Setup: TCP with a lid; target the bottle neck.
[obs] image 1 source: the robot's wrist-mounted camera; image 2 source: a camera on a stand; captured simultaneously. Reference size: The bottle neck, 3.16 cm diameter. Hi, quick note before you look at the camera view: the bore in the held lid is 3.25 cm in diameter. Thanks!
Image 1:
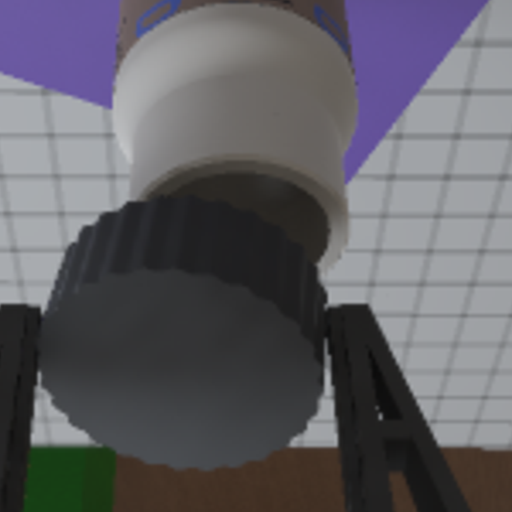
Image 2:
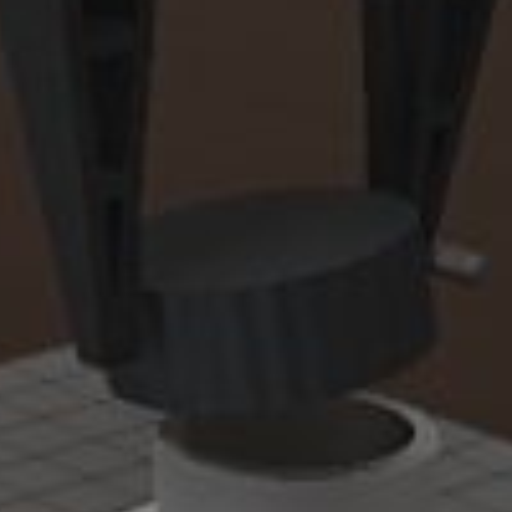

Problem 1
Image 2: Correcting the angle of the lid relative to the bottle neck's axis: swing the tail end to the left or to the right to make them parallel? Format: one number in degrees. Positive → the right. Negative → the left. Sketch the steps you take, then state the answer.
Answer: Leading end at x=271, y=357
10 mm back along its center line: x=257, y=271
If it were straight, that would be at x=273, y=271
The difference has a component of 16.6 px to the left
At about 9.15 px/mm, that's 16.6 / 9.15 = 1.8 mm
Its tail end leans asin(1.8 / 10) = 10° that way, so its leading end points to the right
Answer: +10

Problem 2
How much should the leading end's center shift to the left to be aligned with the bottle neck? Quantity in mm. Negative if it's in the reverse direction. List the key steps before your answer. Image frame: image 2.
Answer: Leading end at x=271, y=357, bottle neck at x=299, y=427
Gap along the axis ≈ 10.2 mm
Pushed straight on, it lands at x=269, y=444
Its miss has a component of 29.5 px to the left
Scale that way ≈ 9.02 px/mm
Offset = 29.5 / 9.02 = 3.3 mm
Answer: -3.3

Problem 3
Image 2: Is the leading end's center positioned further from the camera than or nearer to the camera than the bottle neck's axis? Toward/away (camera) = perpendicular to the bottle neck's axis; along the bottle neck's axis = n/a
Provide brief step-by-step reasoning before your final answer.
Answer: Image 2: leading end at x=271, y=357, bottle neck at x=299, y=427
Image 1: leading end at x=191, y=302, bottle neck at x=238, y=237
Let g be the gap along the axis, d the offset away from image 2's camera, and s the offset to the right in image 2
s ≈ -3.3 mm
In image 2 it looks 7.7 mm out along the axis: 0.94 g + 0.33 d = 7.7
In image 1 it looks -6.6 mm across the axis (right is positive): 0.74 d + 0.67 s = -6.6
Solving: g = 10.3 mm, d = -5.9 mm
Answer: Nearer
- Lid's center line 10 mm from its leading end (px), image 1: x=181, y=354
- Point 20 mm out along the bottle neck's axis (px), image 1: x=241, y=352
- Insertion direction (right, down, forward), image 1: [0.01, -0.74, 0.67]
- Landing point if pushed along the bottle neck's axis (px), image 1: x=192, y=246

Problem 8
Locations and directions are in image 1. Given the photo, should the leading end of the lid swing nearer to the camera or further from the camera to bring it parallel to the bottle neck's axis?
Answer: Nearer

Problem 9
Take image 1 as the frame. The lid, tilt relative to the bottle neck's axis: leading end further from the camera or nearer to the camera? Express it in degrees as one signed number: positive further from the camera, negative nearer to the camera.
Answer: +8

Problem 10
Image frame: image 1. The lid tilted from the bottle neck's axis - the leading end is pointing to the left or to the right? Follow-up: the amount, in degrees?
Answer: Right, 7 degrees
